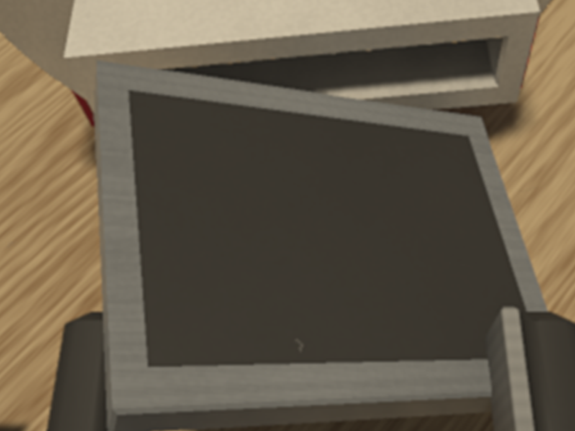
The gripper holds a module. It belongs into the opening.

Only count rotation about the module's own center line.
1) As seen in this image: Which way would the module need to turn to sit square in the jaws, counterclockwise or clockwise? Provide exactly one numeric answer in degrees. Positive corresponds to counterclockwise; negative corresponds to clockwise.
20
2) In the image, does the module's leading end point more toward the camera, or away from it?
Away
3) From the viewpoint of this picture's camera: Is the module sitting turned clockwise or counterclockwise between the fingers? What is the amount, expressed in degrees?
20° clockwise
